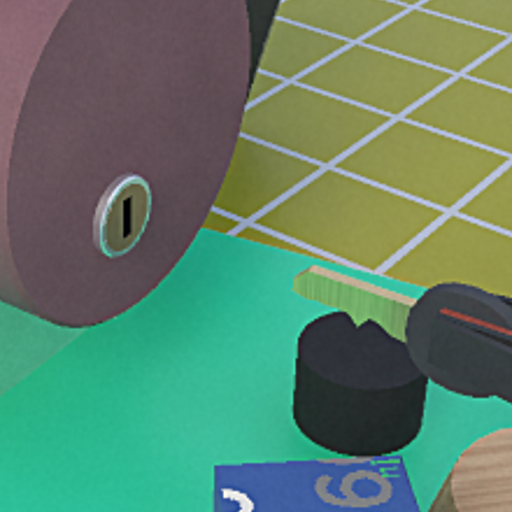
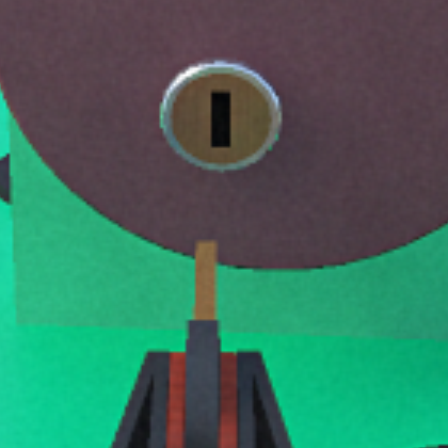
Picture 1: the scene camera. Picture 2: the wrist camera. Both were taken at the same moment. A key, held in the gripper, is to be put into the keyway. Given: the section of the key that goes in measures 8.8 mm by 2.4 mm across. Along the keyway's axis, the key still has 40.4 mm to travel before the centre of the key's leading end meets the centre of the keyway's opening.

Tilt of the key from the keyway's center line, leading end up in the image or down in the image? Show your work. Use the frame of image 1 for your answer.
Leading end at (295, 281)
20 mm back along its center line: (390, 314)
If it were straight, that would be at (388, 317)
The difference has a component of 2.9 px up in the image
At about 5.37 px/mm, that's 2.9 / 5.37 = 0.5 mm
Its back end leans asin(0.5 / 20) = 1° that way, so its leading end points down in the image
Answer: Down
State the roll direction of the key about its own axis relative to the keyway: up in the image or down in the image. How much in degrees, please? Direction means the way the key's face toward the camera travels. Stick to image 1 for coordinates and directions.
Down, 1°
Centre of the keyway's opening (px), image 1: (127, 217)
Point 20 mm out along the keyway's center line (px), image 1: (207, 248)
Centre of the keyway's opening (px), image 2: (220, 119)
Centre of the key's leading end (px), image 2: (206, 260)
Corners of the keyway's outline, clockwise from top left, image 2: (211, 90), (230, 91), (229, 147), (210, 146)
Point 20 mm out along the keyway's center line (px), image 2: (214, 183)
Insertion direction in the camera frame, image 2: [0.04, -0.40, 0.92]
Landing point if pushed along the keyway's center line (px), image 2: (220, 119)
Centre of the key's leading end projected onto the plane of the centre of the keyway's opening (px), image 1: (126, 217)
